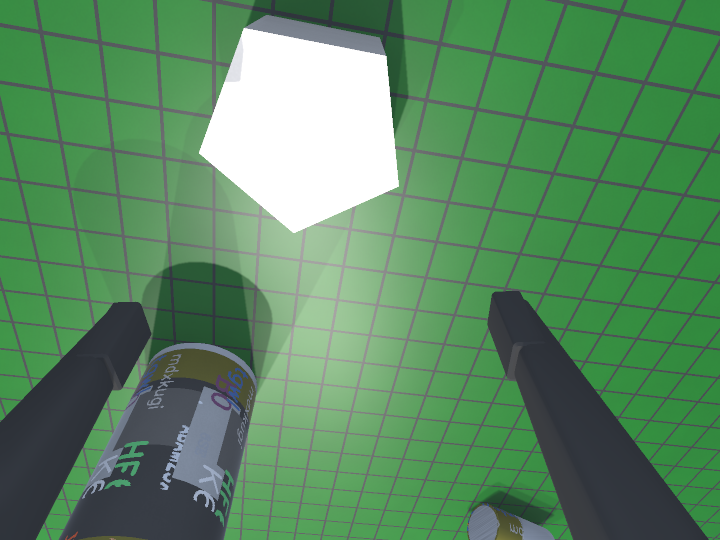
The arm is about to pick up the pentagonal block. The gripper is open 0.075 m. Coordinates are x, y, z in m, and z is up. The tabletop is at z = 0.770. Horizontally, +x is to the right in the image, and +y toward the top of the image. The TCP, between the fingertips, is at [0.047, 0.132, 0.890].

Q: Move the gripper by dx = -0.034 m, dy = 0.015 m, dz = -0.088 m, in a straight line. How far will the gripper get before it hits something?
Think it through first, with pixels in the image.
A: Path of the gripper's tip: [317, 313] to [236, 128]
Height above the table: 0.120 m to 0.033 m
After 0.083 m, a finger hits the pentagonal block at [369, 126].
Answer: About 0.083 m

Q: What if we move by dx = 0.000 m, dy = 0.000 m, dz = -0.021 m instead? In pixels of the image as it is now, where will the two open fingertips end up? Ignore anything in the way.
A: [176, 267] and [469, 258]

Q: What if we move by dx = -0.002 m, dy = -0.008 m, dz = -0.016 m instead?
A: [169, 303] and [460, 294]

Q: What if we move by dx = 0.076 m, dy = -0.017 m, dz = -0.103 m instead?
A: [425, 194] and [602, 189]
